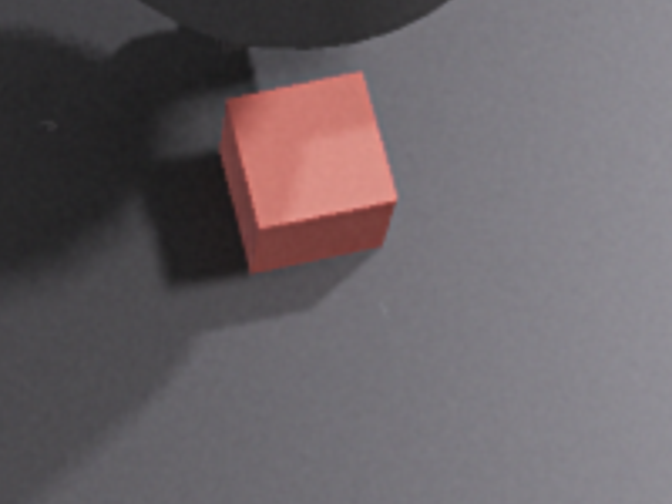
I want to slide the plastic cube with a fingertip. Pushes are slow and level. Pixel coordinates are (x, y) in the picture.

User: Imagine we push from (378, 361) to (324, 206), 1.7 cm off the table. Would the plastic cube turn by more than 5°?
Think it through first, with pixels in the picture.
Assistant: In the picture, it goes mostly up.
The center of mass is at (305, 174). Projected to the push's height, it's at (308, 160).
The push's line passes through the center of mass.
Pushing up, through the center of mass, slides it with almost no turn.
Answer: No
